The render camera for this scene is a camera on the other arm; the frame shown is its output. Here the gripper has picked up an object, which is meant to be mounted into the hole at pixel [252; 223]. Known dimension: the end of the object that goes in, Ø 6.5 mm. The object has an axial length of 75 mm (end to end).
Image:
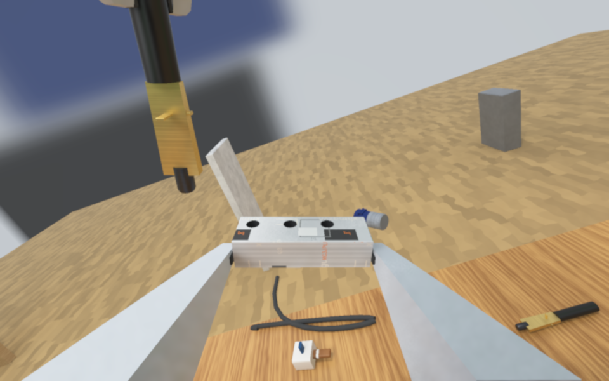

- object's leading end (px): [187, 189]
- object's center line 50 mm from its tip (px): [155, 37]
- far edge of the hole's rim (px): [251, 220]
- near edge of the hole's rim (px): [253, 227]
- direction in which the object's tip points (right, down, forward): [-0.02, 0.87, 0.49]
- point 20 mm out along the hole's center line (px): [249, 189]
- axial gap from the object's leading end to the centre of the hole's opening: 33.3 mm
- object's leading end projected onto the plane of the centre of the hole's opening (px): [201, 259]
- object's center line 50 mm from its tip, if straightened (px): [156, 38]
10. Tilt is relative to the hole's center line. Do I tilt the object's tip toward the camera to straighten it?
Yes.
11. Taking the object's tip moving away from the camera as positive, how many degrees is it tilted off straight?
3°
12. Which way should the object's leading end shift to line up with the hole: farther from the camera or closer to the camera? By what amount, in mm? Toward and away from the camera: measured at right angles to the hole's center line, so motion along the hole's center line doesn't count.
farther, 20.9 mm
